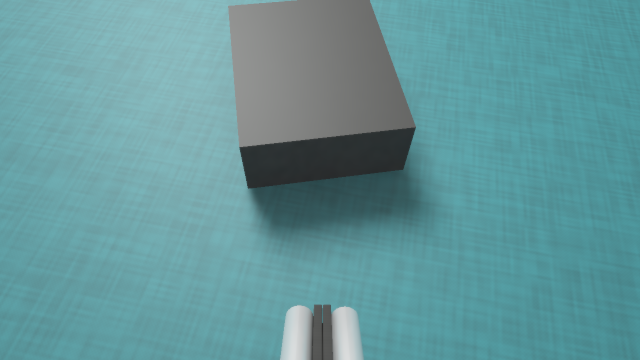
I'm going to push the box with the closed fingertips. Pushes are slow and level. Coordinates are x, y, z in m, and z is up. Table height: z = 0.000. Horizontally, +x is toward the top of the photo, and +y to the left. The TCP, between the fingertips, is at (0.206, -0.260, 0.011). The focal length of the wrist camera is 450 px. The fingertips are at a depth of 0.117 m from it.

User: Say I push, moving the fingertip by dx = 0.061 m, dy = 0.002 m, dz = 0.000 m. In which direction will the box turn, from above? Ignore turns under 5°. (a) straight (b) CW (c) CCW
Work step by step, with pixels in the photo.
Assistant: The push goes from (321, 323) to (314, 139).
In the photo, it goes mostly up.
The center of mass is at (312, 84).
The push's line passes through the center of mass.
Pushing up, through the center of mass, slides it with almost no turn.
Answer: a
